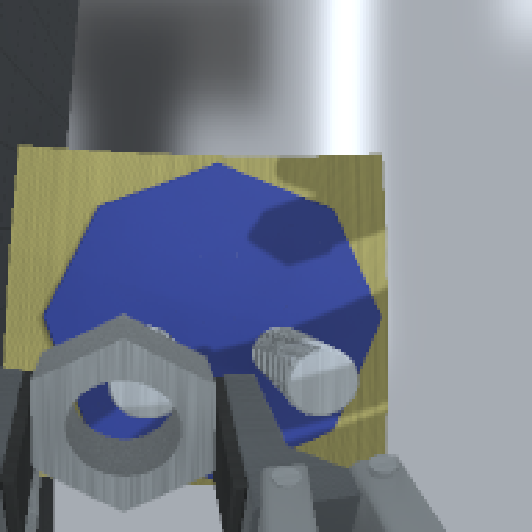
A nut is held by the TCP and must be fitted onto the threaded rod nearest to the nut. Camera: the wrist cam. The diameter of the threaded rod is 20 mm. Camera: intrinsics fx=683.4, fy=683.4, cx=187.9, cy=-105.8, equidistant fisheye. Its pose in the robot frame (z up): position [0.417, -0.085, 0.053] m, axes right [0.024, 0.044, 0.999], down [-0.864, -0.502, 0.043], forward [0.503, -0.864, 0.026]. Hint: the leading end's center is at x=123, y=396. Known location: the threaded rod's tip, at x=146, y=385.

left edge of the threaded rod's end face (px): x=110, y=384
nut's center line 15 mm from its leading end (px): x=123, y=425
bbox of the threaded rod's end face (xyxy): [110, 353, 181, 417]
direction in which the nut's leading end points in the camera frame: [-0.09, 0.34, 0.94]
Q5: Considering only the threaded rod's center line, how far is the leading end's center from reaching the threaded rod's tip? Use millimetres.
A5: Can't tell exactly when looking along the axis: roughly 40 to 59 mm. A look from the side would help.
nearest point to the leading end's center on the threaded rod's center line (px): x=143, y=422
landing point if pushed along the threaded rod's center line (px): x=131, y=365
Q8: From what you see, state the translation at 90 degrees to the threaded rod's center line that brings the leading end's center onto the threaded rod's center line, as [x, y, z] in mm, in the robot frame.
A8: [-5.6, 0.0, 4.0]
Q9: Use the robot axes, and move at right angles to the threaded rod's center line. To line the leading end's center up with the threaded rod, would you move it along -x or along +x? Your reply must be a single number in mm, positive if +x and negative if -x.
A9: -5.6
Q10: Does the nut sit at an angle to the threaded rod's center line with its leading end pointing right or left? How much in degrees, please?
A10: left, 2.5°
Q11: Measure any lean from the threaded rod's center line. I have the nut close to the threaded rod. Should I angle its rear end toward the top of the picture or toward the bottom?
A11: Top
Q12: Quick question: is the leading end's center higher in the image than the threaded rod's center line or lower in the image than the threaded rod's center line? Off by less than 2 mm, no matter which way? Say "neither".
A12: higher
